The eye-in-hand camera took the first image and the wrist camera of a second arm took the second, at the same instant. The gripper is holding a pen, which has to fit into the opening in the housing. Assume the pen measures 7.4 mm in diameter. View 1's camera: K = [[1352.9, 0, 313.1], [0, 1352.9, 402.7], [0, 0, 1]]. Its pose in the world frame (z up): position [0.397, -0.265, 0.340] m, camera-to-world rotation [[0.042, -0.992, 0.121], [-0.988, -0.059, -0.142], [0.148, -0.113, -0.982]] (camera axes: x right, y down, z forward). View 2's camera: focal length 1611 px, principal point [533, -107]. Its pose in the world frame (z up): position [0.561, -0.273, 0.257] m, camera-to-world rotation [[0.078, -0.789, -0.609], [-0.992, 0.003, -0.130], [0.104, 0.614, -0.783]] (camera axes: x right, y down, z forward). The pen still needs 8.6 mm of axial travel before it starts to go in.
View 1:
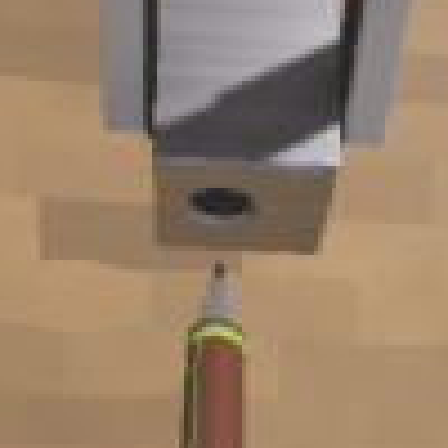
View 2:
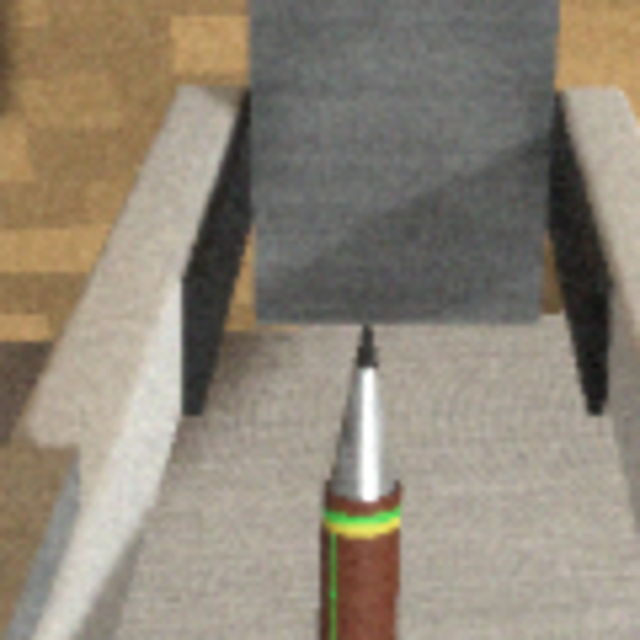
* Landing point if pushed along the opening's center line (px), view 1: [221, 206]
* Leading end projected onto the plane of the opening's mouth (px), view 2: [367, 249]
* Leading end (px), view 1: [219, 264]
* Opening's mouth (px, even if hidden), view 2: [368, 249]
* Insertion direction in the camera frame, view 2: [0.05, -0.91, -0.41]
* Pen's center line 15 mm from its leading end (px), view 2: [362, 487]
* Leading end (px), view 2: [367, 326]
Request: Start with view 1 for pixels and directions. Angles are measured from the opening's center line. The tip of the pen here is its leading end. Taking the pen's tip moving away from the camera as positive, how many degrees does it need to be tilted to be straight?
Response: -25°
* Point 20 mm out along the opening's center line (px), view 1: [216, 343]
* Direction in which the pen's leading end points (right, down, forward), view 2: [0.03, -1.00, 0.01]
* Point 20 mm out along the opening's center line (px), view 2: [366, 420]
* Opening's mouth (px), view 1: [221, 207]
